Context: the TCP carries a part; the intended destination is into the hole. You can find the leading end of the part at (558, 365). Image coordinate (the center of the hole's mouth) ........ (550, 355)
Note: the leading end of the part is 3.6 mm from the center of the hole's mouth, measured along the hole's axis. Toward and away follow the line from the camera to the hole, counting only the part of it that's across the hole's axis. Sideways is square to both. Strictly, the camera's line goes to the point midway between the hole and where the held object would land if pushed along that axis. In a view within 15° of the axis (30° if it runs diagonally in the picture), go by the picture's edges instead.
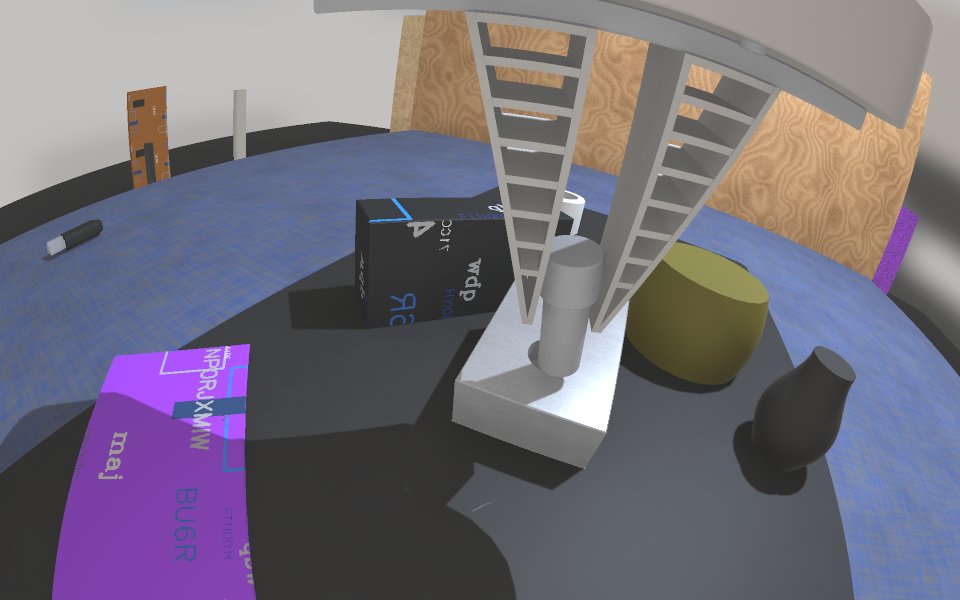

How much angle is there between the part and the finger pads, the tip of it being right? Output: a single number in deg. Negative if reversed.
7
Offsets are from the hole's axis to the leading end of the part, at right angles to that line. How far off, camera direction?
7 mm too close to the camera.
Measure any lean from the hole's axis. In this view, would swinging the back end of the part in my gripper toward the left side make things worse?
Yes
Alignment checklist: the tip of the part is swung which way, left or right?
right
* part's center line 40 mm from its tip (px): (572, 260)
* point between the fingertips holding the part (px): (560, 308)
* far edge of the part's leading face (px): (561, 354)
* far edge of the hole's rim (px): (555, 340)
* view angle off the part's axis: 42°
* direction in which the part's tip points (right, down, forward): [0.04, 0.78, 0.63]
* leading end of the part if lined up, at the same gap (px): (552, 348)
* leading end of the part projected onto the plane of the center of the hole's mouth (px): (555, 372)
